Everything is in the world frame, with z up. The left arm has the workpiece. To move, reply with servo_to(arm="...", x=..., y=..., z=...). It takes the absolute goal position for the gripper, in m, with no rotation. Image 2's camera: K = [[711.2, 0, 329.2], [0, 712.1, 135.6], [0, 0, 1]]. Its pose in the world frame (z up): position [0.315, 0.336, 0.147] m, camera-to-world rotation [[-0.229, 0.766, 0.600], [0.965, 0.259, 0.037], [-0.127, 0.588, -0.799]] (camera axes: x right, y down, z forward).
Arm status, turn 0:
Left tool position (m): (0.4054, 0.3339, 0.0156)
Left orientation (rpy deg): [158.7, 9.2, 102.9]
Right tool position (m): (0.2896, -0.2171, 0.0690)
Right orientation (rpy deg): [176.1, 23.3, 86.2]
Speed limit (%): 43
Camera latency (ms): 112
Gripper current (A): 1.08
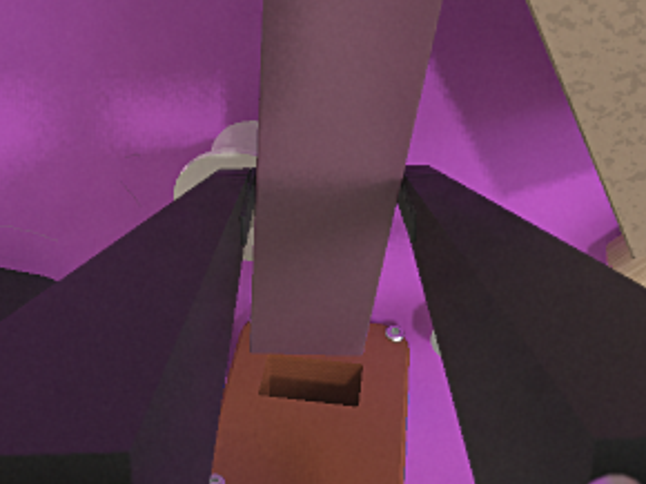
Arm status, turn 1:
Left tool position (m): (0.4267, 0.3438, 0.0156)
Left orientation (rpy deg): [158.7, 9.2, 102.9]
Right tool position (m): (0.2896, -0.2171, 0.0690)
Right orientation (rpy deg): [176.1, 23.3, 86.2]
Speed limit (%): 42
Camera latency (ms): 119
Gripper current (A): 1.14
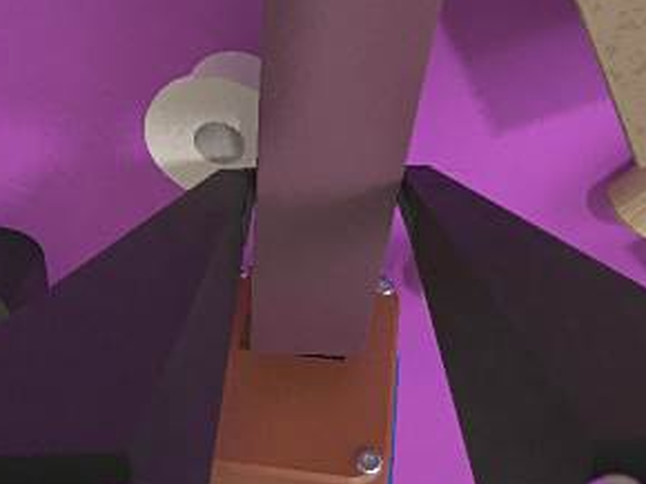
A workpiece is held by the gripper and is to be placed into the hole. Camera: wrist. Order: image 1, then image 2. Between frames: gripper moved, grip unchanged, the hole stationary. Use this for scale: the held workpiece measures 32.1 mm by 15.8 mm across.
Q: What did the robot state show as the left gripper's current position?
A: (0.4267, 0.3438, 0.0156)
